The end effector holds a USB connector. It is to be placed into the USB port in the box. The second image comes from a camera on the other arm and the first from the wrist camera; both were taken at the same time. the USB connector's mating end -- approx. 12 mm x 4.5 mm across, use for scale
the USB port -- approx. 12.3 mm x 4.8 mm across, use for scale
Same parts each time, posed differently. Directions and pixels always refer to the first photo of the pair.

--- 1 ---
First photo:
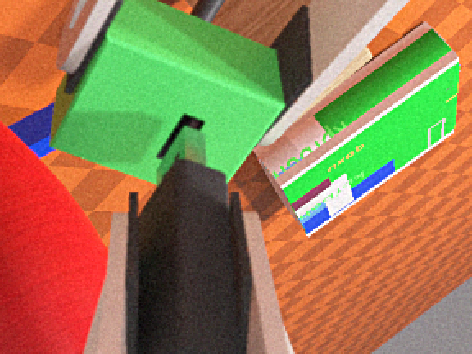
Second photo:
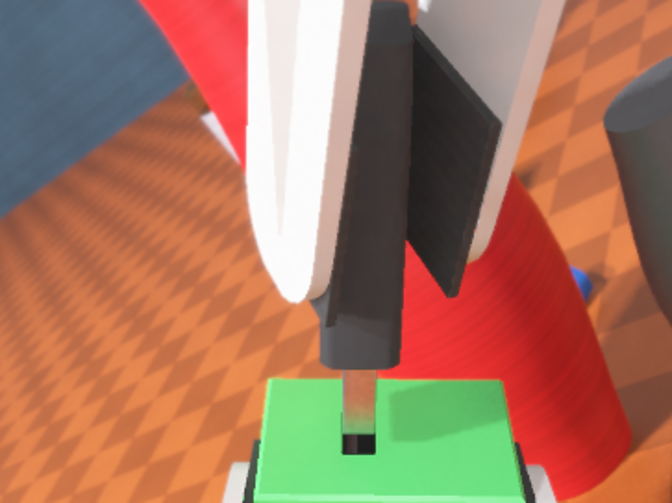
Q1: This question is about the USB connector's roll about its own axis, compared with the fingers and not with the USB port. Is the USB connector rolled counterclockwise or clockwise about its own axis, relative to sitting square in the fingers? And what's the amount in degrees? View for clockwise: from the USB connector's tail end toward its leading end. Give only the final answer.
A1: 25° clockwise
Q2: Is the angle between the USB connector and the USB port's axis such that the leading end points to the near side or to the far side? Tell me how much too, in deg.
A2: 0°
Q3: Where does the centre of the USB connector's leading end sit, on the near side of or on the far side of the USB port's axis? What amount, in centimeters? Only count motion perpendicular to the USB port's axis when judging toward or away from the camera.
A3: 0.00 cm
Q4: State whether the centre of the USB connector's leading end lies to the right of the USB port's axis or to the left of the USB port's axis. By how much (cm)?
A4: 0.00 cm
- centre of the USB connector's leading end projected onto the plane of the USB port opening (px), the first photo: [180, 139]
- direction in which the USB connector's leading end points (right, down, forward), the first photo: [0.02, -0.72, 0.70]
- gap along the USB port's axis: 0.33 cm

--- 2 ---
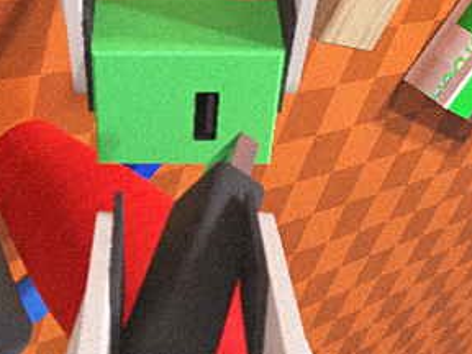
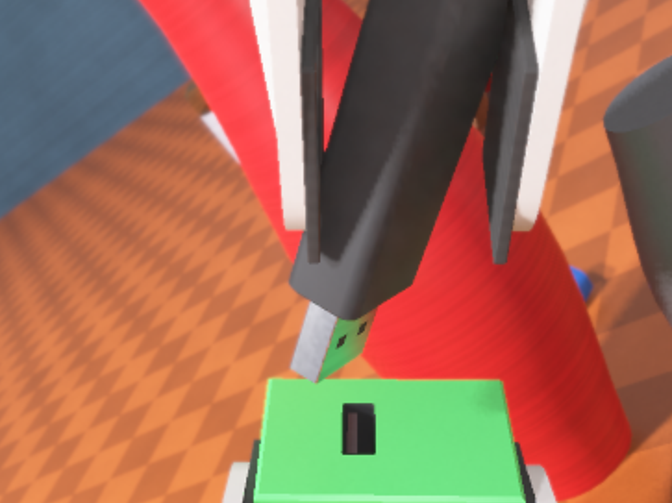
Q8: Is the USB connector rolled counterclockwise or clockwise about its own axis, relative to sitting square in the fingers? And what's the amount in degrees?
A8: 32° clockwise
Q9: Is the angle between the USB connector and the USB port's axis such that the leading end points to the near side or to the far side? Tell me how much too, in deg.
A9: 2° to the far side
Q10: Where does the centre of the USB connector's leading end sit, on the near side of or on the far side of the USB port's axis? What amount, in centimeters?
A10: 0.03 cm to the near side
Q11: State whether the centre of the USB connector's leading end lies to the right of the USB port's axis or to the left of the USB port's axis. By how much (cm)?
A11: 0.45 cm right
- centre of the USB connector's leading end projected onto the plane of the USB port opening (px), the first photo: [228, 113]
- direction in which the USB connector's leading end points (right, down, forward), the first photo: [0.29, -0.69, 0.67]
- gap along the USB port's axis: 1.19 cm

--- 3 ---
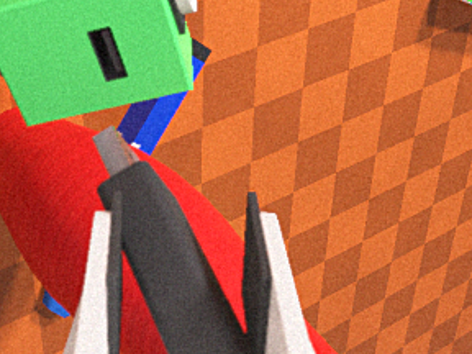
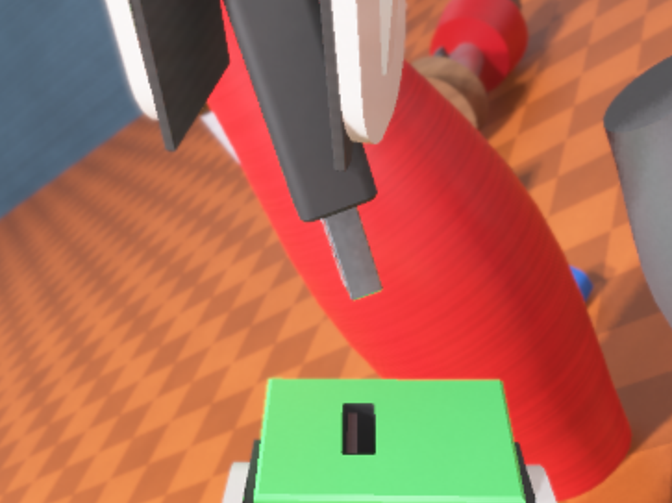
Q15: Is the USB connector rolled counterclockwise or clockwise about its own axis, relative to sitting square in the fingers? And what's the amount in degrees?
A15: 25° counterclockwise
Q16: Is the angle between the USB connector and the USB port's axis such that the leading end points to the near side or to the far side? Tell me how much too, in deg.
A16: 5° to the near side
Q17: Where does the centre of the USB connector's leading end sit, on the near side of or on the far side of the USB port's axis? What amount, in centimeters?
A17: 0.72 cm to the far side
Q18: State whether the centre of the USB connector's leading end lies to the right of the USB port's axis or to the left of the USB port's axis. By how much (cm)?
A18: 0.24 cm right
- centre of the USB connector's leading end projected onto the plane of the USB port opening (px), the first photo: [118, 85]
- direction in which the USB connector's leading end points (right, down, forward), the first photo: [-0.34, -0.74, 0.58]
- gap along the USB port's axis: 1.89 cm

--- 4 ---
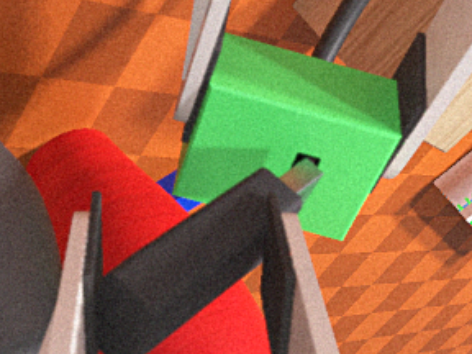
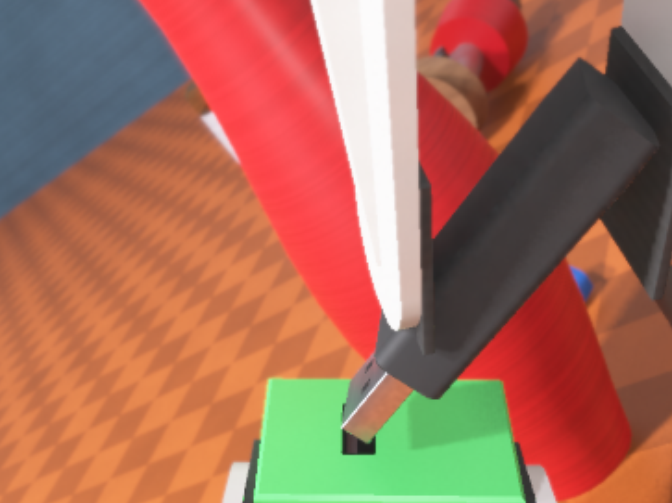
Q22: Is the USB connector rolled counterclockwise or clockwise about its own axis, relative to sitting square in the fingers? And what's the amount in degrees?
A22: 23° clockwise
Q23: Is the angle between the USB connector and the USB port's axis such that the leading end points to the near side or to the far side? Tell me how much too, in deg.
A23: 12° to the far side
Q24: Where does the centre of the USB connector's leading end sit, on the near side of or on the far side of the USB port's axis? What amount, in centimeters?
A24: 0.15 cm to the near side
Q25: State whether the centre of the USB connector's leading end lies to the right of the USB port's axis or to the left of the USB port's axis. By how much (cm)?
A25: 0.06 cm right
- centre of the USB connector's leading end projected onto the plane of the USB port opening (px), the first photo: [302, 172]
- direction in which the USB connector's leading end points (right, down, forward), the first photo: [0.65, -0.42, 0.63]
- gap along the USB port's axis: 0.39 cm

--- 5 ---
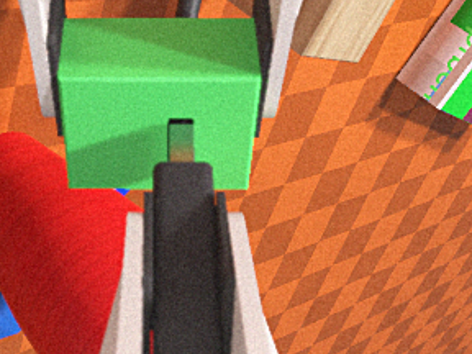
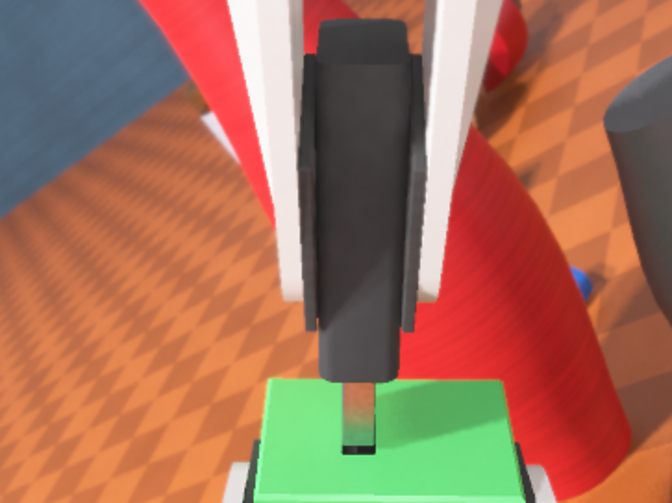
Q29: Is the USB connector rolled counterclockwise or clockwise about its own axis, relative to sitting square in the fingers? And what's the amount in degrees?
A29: 0°
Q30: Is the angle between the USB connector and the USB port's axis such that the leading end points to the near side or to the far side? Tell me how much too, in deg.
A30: 0°
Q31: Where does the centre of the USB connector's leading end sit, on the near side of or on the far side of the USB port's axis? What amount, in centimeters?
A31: 0.01 cm to the far side
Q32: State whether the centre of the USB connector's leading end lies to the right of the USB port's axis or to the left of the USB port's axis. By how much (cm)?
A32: 0.01 cm right
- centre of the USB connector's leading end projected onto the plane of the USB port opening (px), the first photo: [180, 143]
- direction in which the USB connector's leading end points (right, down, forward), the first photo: [0.01, -0.74, 0.67]
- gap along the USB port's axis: 0.12 cm

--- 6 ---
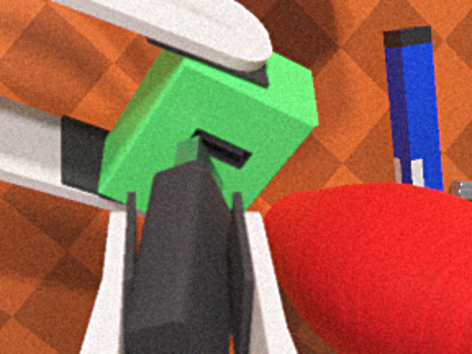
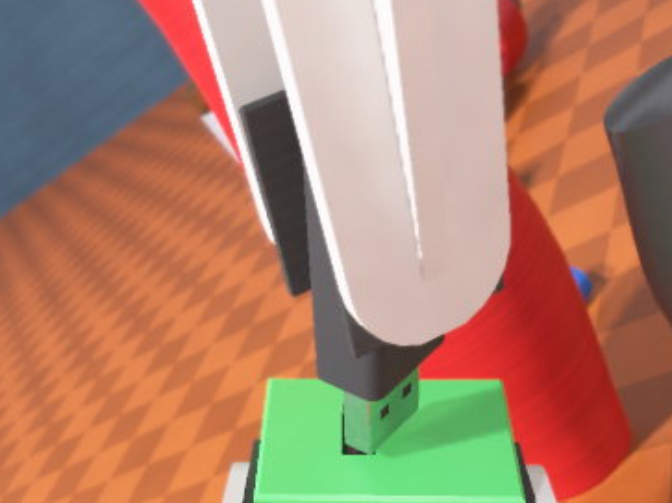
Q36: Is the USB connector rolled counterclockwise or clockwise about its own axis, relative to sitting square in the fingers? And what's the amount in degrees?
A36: 26° counterclockwise
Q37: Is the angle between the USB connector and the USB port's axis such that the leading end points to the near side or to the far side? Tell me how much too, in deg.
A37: 4° to the far side
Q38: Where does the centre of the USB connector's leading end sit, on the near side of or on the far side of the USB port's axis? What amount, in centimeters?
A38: 0.19 cm to the far side
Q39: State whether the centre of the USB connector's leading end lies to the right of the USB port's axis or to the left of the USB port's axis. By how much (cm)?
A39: 0.34 cm left
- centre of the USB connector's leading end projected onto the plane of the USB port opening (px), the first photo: [201, 156]
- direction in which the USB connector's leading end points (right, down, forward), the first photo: [0.13, -0.62, 0.77]
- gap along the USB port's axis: 0.19 cm
